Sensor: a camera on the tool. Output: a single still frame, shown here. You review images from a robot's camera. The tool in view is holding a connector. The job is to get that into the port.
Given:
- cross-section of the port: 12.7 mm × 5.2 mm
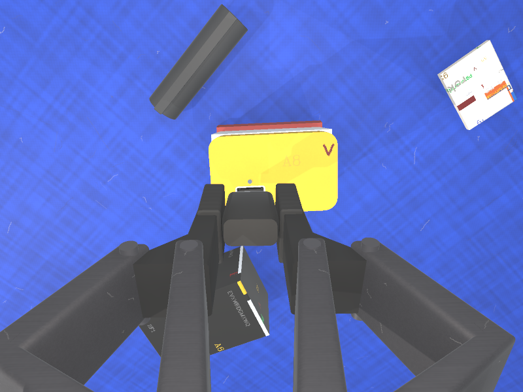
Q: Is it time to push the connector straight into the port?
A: Not yet. Twist the connector 2° counterclockwise, as seen from its tail end. Then push it straight in.
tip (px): [250, 195]
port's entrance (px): [250, 192]
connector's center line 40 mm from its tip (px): [250, 223]
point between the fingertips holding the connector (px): [250, 208]
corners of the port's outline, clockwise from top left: [236, 188], [263, 186], [264, 197], [237, 198]
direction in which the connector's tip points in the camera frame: [-0.03, -0.23, 0.97]
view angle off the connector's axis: 13°
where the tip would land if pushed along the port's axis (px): [250, 192]
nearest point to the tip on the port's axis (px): [249, 196]
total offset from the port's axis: 0.3 mm
